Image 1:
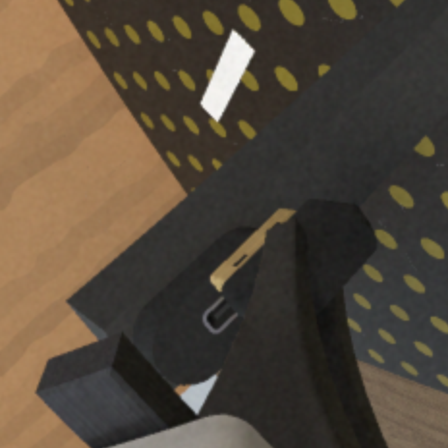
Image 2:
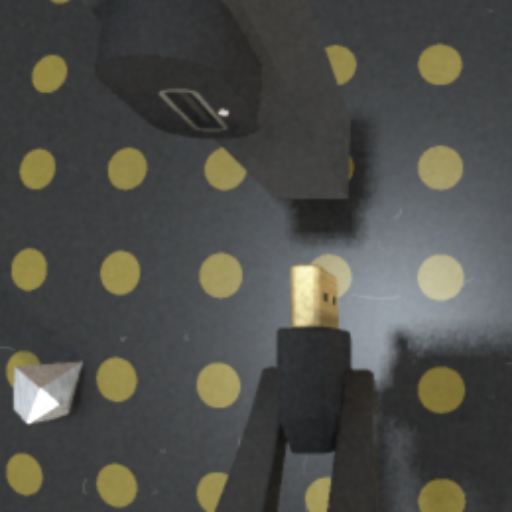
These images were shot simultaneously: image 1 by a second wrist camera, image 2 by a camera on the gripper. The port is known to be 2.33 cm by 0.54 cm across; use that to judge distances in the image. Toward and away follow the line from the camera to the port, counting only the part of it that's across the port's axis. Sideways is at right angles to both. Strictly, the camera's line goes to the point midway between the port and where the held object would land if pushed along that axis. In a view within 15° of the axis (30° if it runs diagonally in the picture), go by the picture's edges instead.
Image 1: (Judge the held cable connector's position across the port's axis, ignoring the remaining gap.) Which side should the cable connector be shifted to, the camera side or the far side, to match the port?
The far side, 21 mm.
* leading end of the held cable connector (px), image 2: [315, 272]
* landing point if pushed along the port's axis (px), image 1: [188, 227]
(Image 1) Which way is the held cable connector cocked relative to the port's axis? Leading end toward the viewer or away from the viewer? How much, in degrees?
2° away
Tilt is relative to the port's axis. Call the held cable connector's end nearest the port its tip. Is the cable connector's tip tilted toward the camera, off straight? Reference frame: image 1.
No.
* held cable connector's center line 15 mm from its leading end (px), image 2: [317, 359]
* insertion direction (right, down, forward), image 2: [0.00, -0.97, 0.23]
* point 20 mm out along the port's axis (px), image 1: [286, 312]
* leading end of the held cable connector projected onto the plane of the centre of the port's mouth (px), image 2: [321, 109]
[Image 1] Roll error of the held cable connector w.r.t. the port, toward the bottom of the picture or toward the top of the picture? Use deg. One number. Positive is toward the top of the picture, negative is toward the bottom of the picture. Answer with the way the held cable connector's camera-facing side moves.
-1
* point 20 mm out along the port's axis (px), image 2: [187, 218]
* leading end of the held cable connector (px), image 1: [251, 249]
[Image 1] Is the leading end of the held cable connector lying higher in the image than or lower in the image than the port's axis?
higher
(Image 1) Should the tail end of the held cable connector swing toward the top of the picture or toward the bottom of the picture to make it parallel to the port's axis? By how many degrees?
1° down
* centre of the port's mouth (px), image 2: [195, 111]
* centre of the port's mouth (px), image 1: [241, 294]
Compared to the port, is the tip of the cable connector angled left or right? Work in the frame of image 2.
Left.
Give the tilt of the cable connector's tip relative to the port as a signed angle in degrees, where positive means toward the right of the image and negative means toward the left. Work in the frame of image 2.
-2°
